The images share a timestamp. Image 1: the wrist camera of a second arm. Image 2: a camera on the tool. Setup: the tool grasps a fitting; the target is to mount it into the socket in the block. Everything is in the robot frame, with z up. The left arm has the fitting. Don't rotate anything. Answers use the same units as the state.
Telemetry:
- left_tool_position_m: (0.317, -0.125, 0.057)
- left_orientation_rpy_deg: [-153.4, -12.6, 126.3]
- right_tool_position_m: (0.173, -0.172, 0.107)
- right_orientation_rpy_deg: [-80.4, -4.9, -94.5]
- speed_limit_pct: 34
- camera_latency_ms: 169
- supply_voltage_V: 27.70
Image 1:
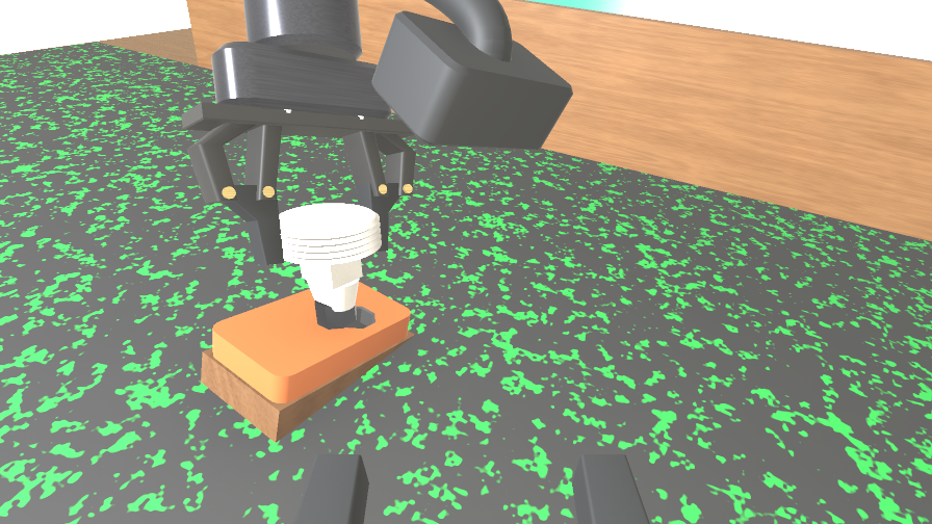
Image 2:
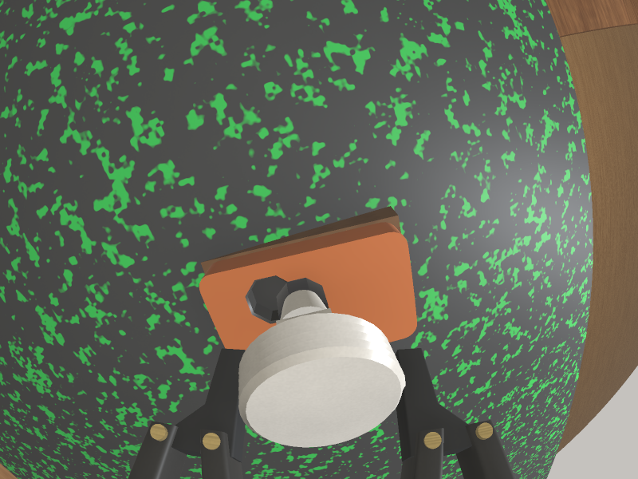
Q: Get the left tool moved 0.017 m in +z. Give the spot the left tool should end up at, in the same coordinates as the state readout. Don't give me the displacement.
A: (0.317, -0.125, 0.074)

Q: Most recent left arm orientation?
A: [-153.4, -12.6, 126.3]
